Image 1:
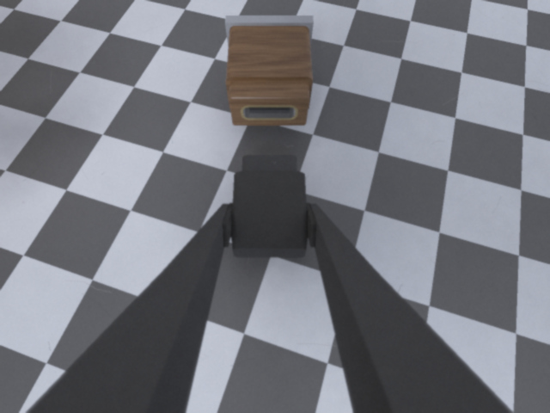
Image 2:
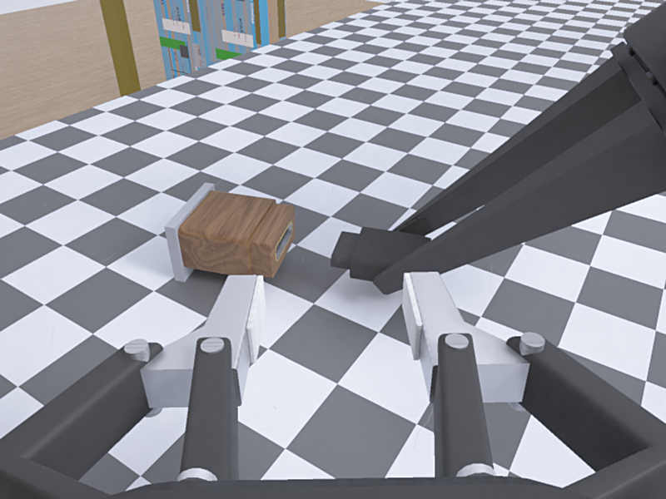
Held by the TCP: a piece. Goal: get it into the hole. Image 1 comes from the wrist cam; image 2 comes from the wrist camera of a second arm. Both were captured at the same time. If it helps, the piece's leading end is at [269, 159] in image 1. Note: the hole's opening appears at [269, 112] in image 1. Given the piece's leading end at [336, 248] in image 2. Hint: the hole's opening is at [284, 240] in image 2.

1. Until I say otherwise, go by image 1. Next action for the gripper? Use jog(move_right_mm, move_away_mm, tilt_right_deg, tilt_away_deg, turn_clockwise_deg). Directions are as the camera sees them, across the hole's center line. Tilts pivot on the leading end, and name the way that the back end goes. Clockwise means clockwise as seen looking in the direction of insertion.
jog(-0.1, 0.2, 0, 0, 0)
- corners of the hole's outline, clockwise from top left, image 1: [242, 107], [295, 107], [294, 118], [243, 118]
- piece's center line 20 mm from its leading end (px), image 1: [269, 199]
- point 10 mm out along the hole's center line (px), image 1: [269, 129]
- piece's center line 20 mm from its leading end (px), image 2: [377, 254]
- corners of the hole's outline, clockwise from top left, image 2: [291, 221], [292, 233], [276, 261], [275, 248]
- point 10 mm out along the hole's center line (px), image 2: [303, 243]
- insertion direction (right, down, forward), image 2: [-0.97, -0.15, 0.19]
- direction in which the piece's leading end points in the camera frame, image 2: [-0.97, -0.15, 0.19]
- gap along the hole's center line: 26 mm
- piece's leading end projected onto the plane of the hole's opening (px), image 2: [284, 240]
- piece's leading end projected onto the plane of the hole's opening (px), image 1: [269, 112]
